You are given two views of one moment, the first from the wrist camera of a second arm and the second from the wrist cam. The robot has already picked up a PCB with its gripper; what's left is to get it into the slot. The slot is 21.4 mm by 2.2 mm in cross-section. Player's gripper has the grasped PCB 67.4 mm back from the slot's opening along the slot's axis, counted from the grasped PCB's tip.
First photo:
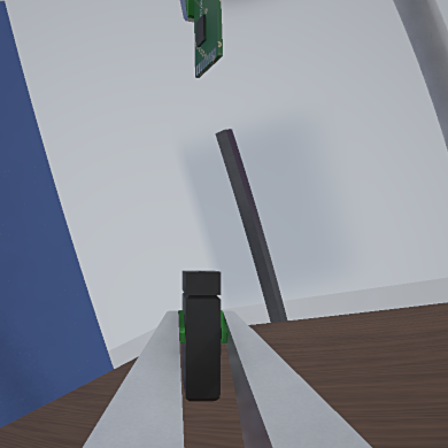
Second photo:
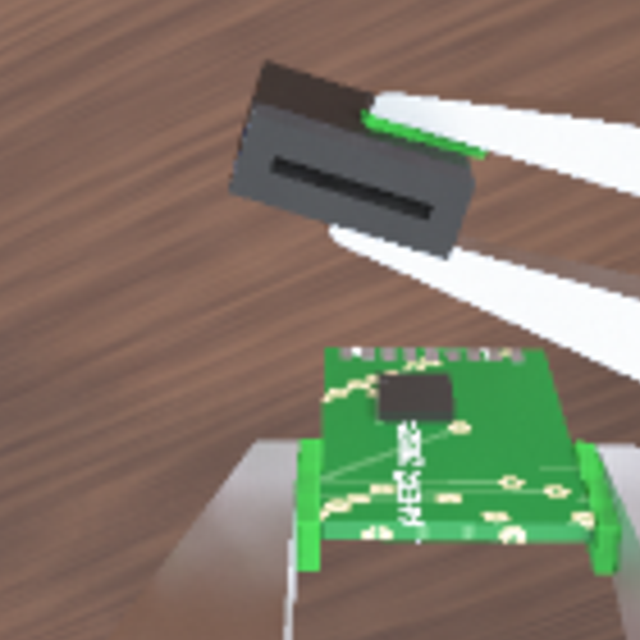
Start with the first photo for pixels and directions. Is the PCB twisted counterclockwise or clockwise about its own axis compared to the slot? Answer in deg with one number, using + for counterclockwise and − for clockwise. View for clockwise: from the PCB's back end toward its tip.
17

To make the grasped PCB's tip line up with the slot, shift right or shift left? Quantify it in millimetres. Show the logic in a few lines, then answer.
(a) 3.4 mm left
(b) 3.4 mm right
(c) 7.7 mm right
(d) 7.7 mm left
Tip at [208, 67], slot at [200, 270]
Gap along the axis ≈ 67.4 mm
Pushed straight in, it lands at [210, 271]
Its miss has a component of 10.6 px right
Scale that way ≈ 3.11 px/mm
Offset = 10.6 / 3.11 = 3.4 mm
So: a

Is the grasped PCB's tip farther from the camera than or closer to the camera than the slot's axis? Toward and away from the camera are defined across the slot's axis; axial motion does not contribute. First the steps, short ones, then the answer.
The first photo: tip at [208, 67], slot at [200, 270]
The second photo: tip at [434, 355], slot at [351, 188]
Let g be the gap along the axis, d the offset away from the first photo's camera, and s the offset to the right in the first photo
s ≈ 3.4 mm
In the first photo it looks 67.3 mm out along the axis: 1.0 g + 0.01 d = 67.3
In the second photo it looks 7.6 mm across the axis (right is positive): -0.92 d + 0.4 s = 7.6
Solving: g = 67.4 mm, d = -6.8 mm
So: Closer

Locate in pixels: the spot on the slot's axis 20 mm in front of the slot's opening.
[199, 210]

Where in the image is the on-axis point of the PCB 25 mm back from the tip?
[206, 4]

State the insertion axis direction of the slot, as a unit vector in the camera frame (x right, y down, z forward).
[0.00, 1.00, 0.09]

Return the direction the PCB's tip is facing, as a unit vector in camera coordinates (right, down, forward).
[0.00, 1.00, 0.09]

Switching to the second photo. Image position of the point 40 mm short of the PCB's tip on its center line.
[456, 525]

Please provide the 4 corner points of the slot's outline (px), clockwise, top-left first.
[274, 155], [433, 205], [428, 221], [269, 171]

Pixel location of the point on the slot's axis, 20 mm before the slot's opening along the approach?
[352, 229]

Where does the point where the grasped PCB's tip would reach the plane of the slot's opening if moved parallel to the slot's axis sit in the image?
[411, 184]
